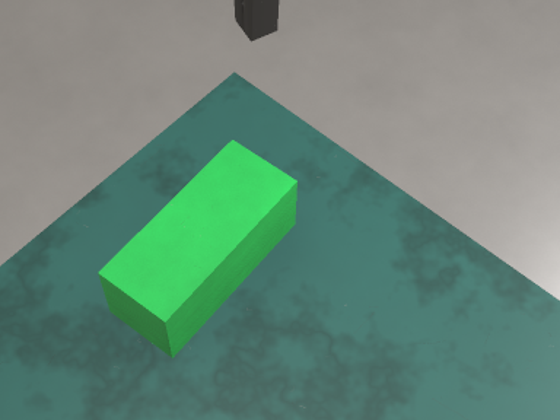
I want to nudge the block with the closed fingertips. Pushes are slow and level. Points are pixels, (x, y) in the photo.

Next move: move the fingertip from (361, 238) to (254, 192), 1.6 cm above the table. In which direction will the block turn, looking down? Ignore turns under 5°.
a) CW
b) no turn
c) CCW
c
